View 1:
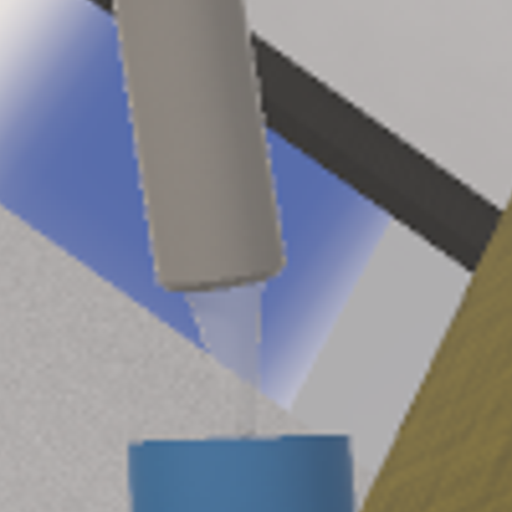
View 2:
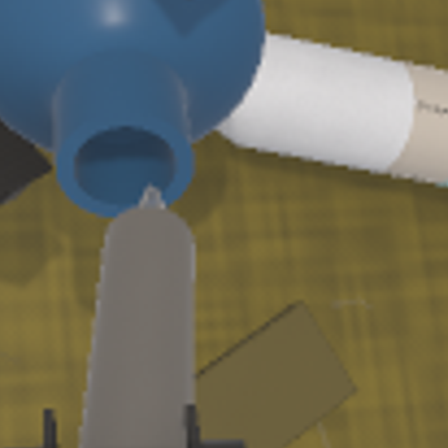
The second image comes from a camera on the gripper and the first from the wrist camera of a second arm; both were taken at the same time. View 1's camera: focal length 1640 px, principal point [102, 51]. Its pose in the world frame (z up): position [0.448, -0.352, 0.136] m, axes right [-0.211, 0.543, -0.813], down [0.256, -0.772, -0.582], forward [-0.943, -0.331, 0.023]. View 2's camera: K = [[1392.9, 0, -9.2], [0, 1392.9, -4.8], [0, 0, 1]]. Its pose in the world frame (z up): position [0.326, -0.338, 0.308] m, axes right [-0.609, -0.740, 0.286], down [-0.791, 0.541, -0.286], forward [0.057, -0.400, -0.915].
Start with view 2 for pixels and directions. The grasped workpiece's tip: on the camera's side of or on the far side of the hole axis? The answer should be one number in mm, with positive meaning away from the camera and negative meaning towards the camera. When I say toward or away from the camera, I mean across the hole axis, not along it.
5

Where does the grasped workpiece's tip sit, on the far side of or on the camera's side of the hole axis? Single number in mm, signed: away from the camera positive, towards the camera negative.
5

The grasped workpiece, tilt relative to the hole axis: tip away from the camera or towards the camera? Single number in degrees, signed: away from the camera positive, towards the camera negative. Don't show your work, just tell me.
13

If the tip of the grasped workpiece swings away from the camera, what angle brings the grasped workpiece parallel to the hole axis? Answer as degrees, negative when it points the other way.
-13
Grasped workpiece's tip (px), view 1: [247, 435]
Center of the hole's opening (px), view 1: [238, 438]
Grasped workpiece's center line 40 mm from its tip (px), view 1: [185, 43]
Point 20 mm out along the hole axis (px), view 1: [227, 232]
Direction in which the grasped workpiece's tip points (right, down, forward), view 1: [0.15, 0.99, -0.04]
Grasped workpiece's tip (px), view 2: [152, 190]
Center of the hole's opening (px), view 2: [124, 167]
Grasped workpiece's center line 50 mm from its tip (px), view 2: [140, 386]
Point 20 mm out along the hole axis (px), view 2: [132, 257]
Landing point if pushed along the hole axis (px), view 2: [152, 188]
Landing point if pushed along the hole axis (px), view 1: [247, 438]
